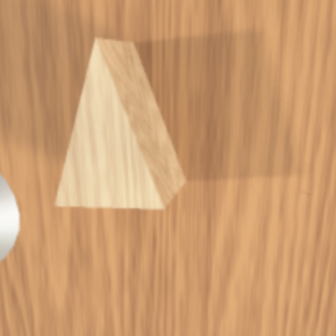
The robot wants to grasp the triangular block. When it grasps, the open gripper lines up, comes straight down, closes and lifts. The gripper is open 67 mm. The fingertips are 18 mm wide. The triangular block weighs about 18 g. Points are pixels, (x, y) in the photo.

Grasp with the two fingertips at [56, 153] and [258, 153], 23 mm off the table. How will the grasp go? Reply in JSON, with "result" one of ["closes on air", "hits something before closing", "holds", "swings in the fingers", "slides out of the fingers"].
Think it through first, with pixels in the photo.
Way in: clear.
The fingers overlap it by 11 mm from their tips.
Width at the pads: 30 mm
Once gripped, the pads press on it about 20° from head-on.
Weight: about 18 g
Center of mass: [123, 144], 2 mm horizontally from the middle of where it's gripped
The pads can hold that.
Answer: {"result": "holds"}
